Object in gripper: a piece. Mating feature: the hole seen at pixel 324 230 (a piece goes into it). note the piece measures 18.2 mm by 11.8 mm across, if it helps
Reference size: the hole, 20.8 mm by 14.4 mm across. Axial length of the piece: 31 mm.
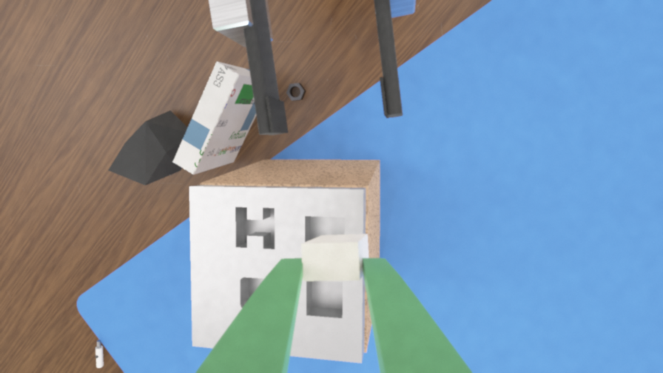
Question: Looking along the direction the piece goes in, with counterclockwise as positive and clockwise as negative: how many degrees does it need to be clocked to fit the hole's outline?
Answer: -4°

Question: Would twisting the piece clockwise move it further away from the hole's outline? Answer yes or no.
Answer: No

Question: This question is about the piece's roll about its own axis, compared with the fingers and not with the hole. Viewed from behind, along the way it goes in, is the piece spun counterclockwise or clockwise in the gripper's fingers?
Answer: counterclockwise

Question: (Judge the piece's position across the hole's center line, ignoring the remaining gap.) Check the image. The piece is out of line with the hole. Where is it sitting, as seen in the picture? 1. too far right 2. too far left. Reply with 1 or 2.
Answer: 1

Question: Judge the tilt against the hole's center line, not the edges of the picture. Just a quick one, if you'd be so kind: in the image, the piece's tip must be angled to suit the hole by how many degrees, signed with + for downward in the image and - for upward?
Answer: -6°

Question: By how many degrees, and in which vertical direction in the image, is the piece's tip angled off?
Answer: 6° down
